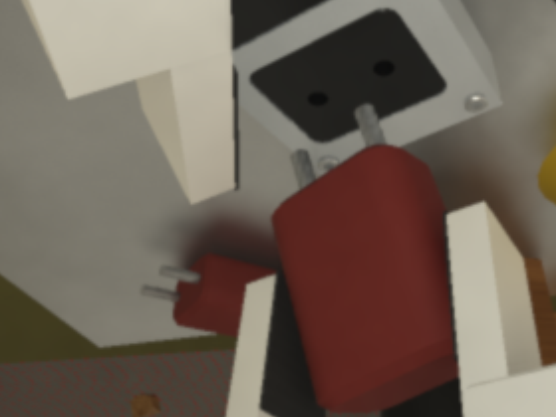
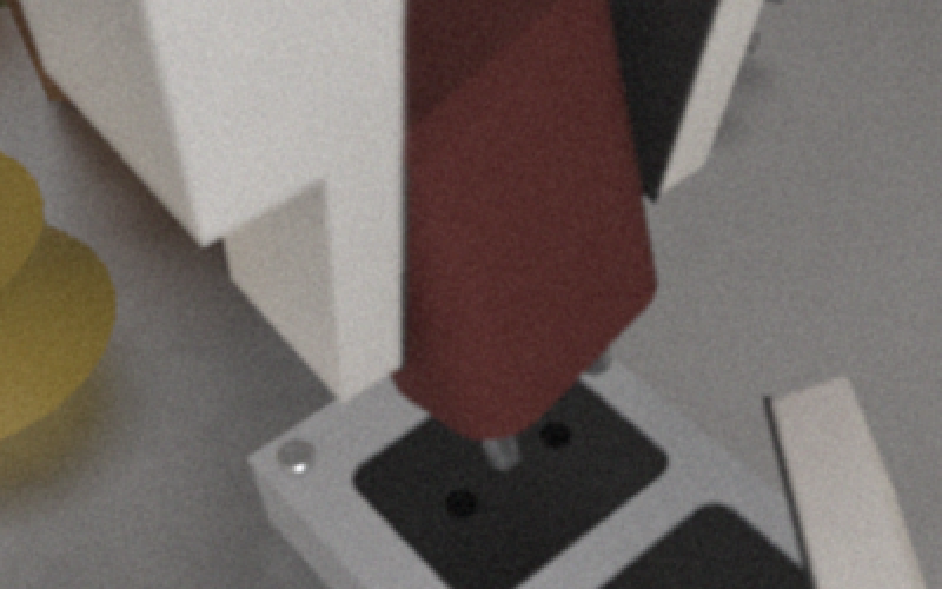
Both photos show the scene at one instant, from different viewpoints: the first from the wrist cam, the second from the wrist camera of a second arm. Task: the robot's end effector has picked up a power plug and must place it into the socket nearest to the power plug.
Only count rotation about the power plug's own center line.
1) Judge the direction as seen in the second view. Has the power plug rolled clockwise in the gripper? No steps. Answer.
no

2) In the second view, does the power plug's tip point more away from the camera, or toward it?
away

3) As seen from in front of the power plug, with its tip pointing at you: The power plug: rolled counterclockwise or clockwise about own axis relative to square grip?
clockwise

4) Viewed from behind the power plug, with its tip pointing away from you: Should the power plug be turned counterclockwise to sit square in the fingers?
no
